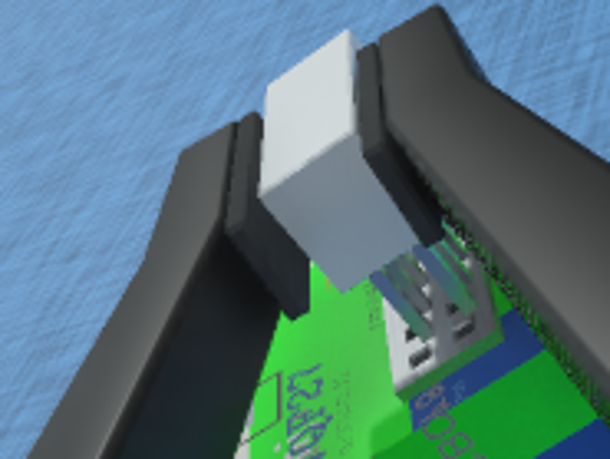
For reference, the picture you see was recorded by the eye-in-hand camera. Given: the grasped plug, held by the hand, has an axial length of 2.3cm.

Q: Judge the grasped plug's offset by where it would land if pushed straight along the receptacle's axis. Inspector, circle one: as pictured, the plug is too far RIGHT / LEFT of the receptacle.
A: Right
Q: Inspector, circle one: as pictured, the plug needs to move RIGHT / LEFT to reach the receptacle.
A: Left
